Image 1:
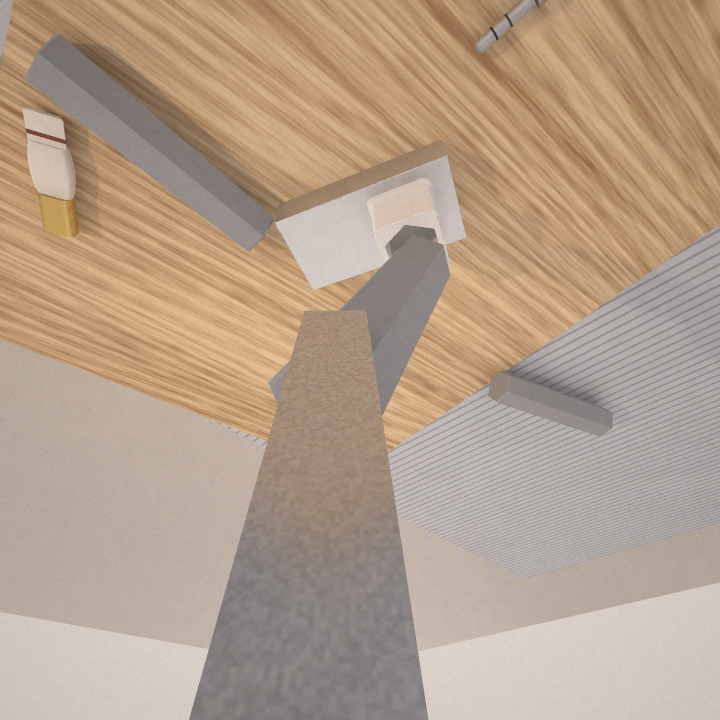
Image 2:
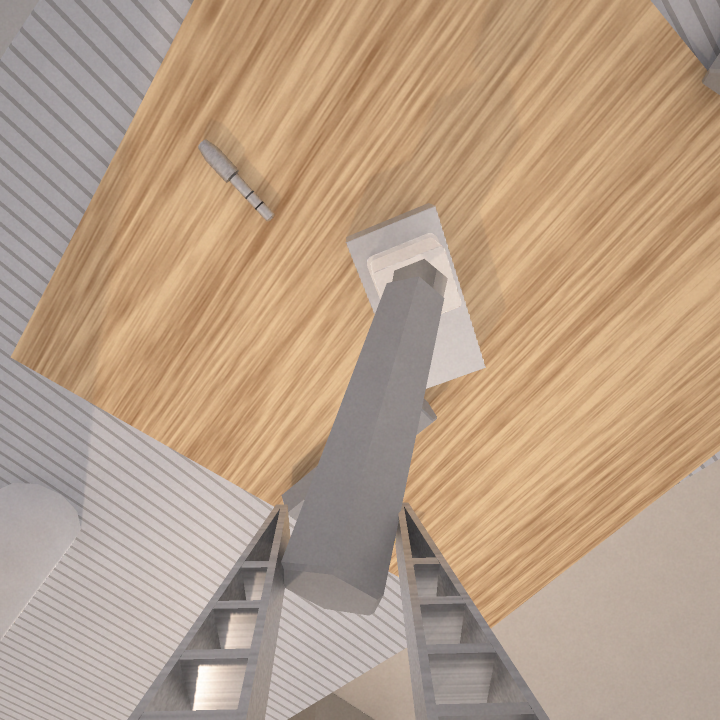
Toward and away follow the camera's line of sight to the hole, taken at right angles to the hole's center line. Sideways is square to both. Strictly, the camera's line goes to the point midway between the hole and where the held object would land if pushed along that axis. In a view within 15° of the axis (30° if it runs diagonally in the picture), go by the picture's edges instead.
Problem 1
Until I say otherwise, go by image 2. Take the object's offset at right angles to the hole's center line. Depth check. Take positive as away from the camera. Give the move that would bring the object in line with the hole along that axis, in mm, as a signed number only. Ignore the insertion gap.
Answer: +3.0
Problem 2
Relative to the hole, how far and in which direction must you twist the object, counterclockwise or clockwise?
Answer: Twist it 2° counterclockwise.
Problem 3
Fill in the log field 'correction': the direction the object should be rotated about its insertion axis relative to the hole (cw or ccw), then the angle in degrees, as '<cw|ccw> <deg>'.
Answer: ccw 2
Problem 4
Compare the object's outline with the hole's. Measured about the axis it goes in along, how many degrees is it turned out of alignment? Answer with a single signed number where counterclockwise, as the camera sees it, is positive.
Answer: -2 degrees
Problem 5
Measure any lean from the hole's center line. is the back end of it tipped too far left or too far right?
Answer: left
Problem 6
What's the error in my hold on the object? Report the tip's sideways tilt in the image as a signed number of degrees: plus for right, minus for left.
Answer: 24°
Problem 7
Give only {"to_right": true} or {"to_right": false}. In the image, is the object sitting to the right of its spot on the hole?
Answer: {"to_right": false}
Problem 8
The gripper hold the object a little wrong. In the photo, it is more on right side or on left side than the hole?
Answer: Left side
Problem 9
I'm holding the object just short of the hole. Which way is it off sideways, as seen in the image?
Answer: Left.
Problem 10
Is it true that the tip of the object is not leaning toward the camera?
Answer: No
